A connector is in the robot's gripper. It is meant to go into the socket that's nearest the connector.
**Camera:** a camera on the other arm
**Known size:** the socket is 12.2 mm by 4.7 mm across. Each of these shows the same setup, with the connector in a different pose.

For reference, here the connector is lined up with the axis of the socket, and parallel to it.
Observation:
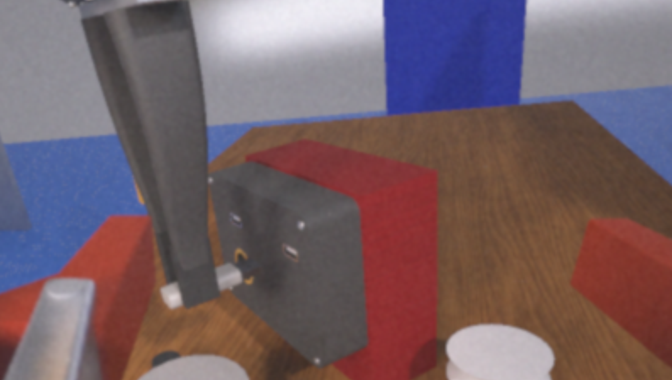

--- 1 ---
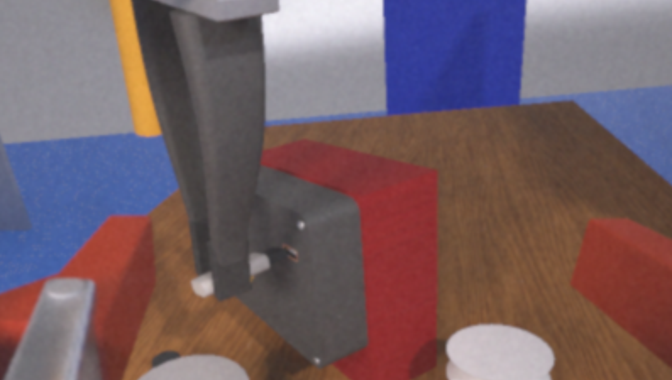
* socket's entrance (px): (290, 252)
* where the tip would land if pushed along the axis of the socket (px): (289, 248)
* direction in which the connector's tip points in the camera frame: [0.82, -0.36, 0.44]

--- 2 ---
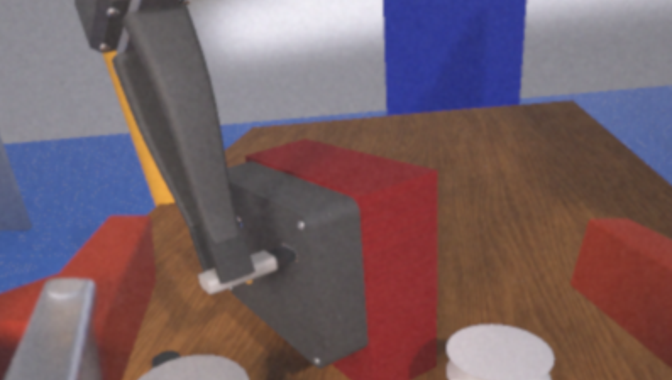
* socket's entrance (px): (290, 252)
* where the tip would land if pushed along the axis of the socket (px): (290, 252)
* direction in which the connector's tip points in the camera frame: [0.87, -0.32, 0.37]

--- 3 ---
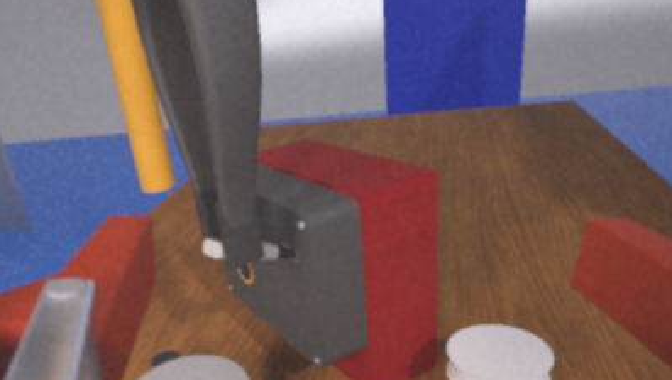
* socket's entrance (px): (290, 252)
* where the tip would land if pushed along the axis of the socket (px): (289, 250)
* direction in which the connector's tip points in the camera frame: [0.72, 0.02, 0.69]

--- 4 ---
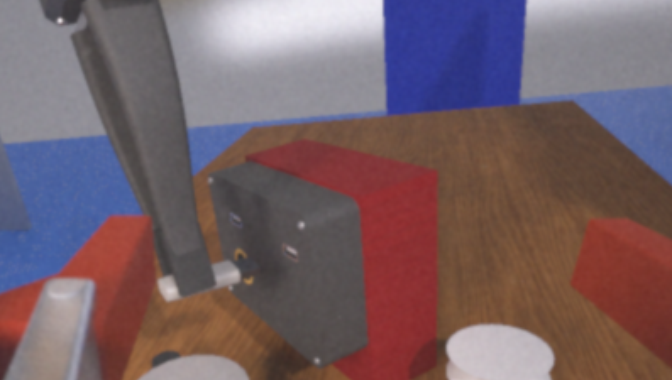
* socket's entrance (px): (290, 252)
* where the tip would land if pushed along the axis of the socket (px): (290, 252)
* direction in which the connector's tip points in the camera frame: [0.89, -0.23, 0.40]

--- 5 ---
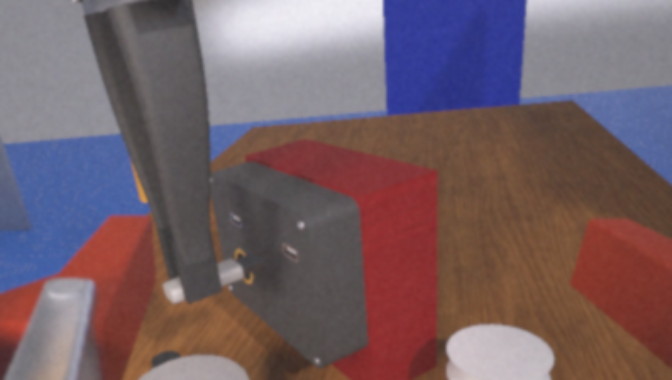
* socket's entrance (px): (290, 252)
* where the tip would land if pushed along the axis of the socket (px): (288, 249)
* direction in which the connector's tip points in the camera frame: [0.87, -0.32, 0.37]

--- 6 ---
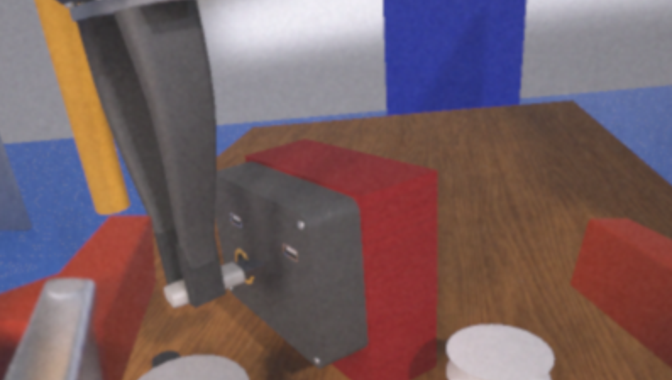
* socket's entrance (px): (290, 252)
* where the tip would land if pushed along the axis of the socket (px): (290, 252)
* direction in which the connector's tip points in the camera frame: [0.87, -0.32, 0.37]

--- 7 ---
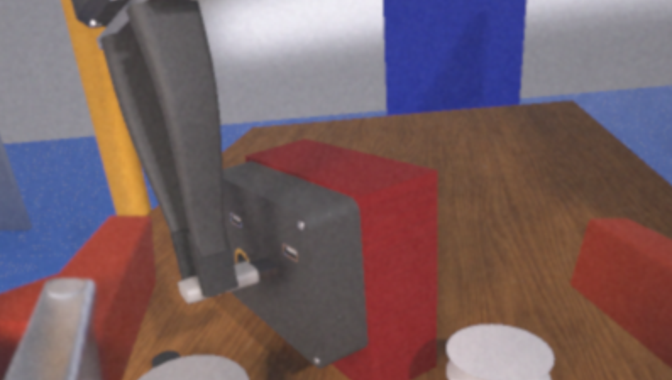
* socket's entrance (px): (290, 252)
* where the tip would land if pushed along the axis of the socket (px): (291, 258)
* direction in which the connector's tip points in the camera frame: [0.89, -0.26, 0.38]
